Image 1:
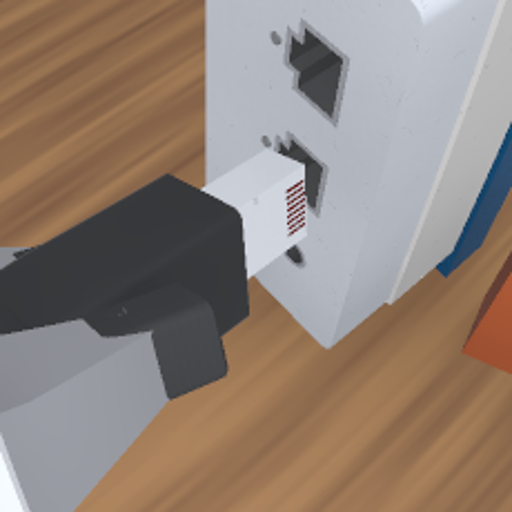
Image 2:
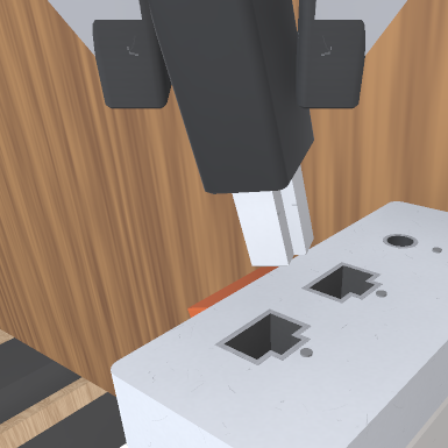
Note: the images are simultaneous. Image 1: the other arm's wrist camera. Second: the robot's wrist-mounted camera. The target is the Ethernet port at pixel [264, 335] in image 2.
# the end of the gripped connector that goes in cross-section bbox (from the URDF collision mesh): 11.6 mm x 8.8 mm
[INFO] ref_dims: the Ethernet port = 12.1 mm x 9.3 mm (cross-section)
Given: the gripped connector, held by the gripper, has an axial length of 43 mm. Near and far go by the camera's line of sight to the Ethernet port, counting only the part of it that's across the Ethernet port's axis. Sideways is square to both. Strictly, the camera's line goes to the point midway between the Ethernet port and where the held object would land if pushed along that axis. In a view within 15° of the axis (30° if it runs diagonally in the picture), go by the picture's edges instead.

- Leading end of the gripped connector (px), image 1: (288, 191)
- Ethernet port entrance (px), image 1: (319, 74)
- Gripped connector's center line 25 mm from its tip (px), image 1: (149, 283)
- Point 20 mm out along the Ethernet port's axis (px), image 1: (200, 150)
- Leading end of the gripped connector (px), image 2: (280, 247)
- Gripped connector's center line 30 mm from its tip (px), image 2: (238, 66)
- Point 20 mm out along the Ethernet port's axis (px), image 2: (261, 220)
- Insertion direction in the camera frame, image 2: [0.02, 0.83, 0.55]
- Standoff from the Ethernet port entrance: 0.97 cm
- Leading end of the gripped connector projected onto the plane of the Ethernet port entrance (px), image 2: (280, 295)
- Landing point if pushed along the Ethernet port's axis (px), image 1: (339, 155)
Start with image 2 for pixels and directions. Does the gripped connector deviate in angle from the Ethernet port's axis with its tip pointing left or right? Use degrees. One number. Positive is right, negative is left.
11.2
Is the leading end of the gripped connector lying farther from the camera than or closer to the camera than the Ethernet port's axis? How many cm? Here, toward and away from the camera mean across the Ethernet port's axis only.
Farther, 1.31 cm
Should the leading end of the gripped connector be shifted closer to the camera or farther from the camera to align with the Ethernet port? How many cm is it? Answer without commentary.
Closer, 1.31 cm
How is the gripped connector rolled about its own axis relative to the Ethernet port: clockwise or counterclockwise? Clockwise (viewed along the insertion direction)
Counterclockwise
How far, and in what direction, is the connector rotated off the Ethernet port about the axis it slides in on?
20.2 degrees counterclockwise
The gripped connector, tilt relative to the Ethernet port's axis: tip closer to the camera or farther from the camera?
Farther
